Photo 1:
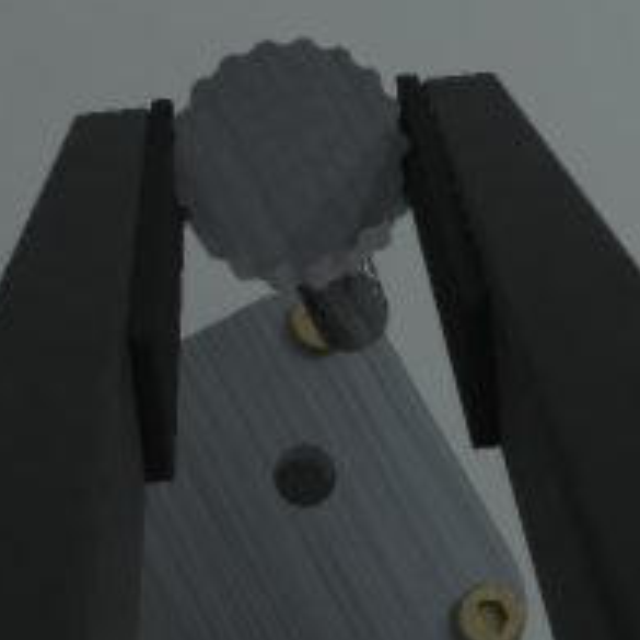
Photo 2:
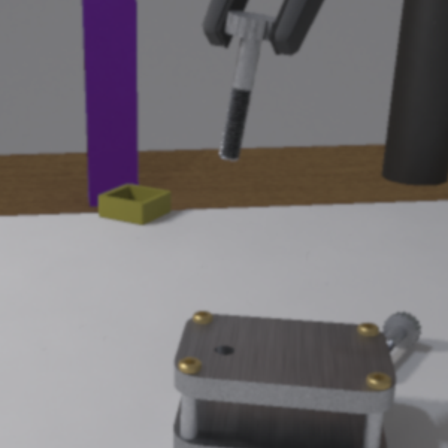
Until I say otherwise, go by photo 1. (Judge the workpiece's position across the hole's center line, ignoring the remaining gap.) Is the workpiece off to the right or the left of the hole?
It's off to the right.
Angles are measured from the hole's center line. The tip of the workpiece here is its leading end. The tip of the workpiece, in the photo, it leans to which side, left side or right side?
right
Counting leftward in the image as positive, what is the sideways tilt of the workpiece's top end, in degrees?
9°
